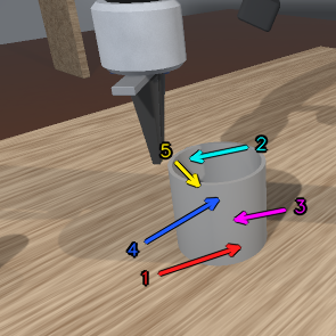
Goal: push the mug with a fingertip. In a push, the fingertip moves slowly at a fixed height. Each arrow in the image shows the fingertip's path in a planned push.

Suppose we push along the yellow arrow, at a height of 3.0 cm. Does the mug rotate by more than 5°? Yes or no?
No
